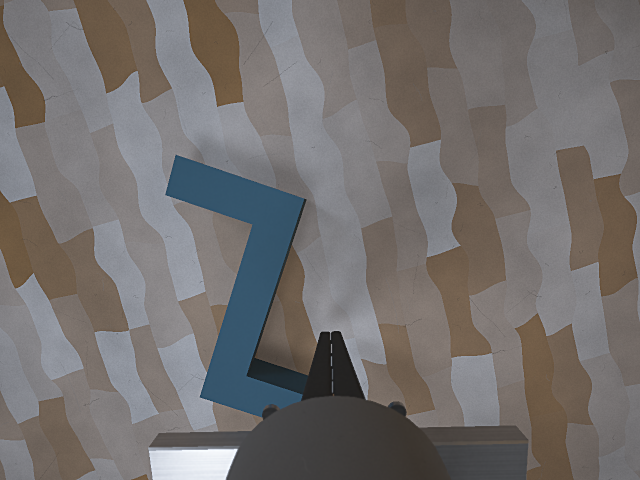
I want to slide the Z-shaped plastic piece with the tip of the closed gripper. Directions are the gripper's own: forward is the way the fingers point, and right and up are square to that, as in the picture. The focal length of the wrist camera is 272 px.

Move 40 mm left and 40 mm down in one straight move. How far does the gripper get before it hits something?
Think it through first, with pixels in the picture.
Path of the gripper's tip: (330, 338) to (266, 402)
Height above the table: 13 mm to 13 mm
After 31 mm, a finger hits the Z-shaped plastic piece at (285, 389).
Answer: About 31 mm

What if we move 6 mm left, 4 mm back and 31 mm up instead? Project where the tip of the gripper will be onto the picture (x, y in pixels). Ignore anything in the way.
(318, 289)

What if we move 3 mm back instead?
(330, 340)
